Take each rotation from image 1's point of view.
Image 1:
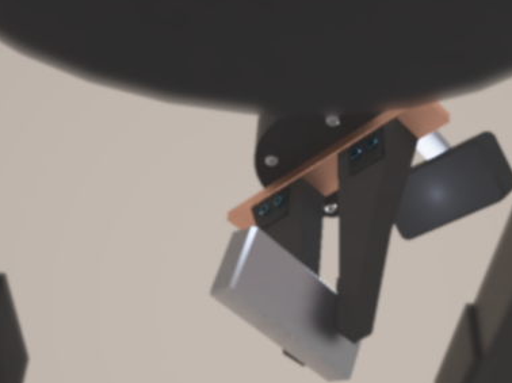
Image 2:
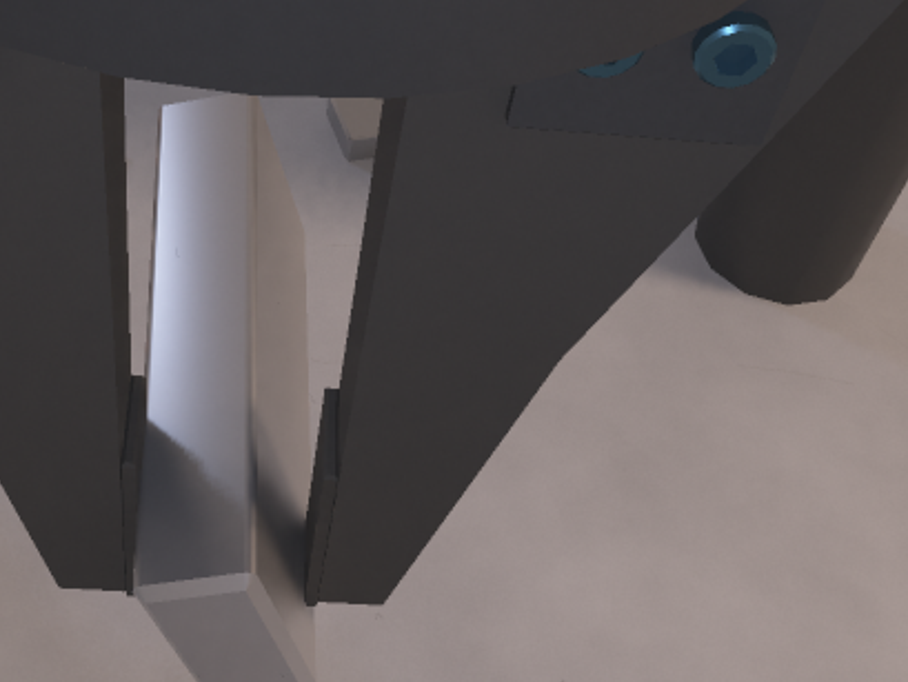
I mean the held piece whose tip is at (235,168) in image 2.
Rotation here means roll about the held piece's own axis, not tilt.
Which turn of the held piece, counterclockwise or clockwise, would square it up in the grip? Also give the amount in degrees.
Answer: 17.4 degrees counterclockwise
